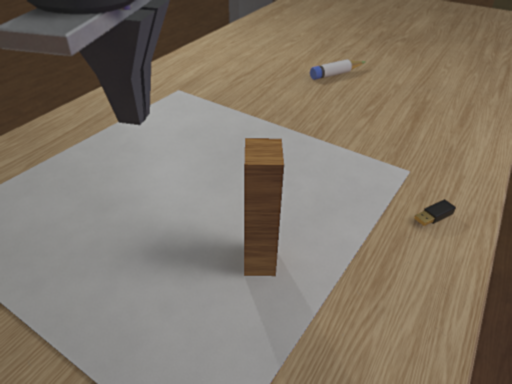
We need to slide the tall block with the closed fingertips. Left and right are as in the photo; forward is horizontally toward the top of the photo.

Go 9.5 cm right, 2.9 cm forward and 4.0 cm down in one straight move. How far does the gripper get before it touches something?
All the way
